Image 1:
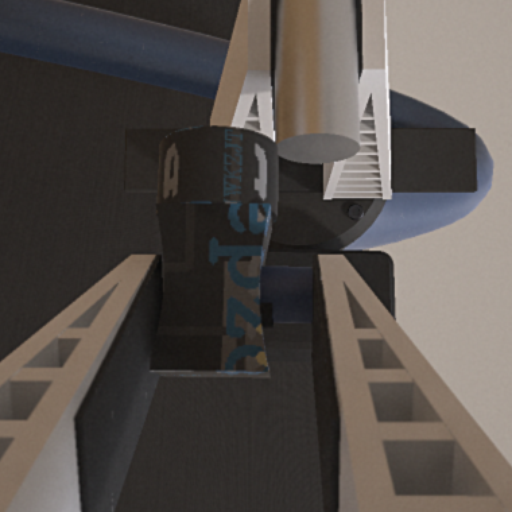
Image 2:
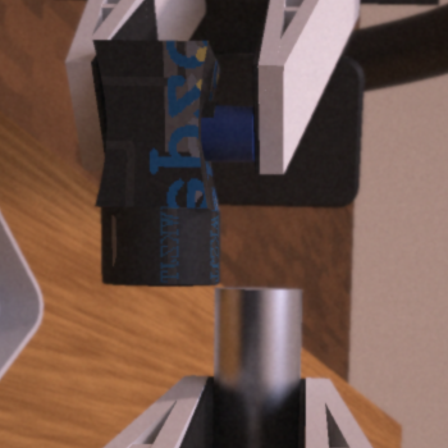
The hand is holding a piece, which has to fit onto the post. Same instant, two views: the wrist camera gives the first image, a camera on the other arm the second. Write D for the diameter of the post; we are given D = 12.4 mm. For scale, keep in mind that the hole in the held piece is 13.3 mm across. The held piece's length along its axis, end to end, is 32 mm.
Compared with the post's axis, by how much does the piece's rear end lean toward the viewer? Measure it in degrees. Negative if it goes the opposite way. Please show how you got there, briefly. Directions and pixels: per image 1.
If it were straight, the piece would be seen about 69° from end-on
It's seen about 70° from end-on
Its rear end leans 70 - 69 = 1° away from the viewer, so its leading end points toward the viewer
Final answer: -1
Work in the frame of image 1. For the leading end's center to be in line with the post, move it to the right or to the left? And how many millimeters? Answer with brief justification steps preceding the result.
Leading end at [219, 146], post at [317, 149]
Gap along the axis ≈ 0.3 mm
Pushed straight on, it lands at [219, 144]
Its miss has a component of 98.1 px to the left
Scale that way ≈ 6.94 px/mm
Offset = 98.1 / 6.94 = 14.1 mm
Final answer: 14.1 mm right
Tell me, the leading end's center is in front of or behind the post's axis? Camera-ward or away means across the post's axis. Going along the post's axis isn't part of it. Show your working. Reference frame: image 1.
Image 1: leading end at [219, 146], post at [317, 149]
Image 2: leading end at [161, 284], post at [258, 288]
Let g be the gap along the axis, d the offset away from image 1's camera, and s the offset to the right in image 1
s ≈ -14.1 mm
In image 1 it looks -0.7 mm out along the axis: 0.94 g + 0.35 d + 0.02 s = -0.7
In image 2 it looks 0.4 mm out along the axis: 1.0 g - 0.03 d = 0.4
Solving: g = 0.3 mm, d = -2.1 mm
Final answer: in front
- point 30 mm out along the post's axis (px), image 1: [320, 359]
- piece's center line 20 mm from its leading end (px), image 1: [215, 285]
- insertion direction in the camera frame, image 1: [0.01, -0.96, 0.29]
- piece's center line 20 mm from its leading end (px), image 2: [161, 142]
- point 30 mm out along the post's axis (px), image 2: [262, 70]
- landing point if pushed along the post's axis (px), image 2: [161, 286]
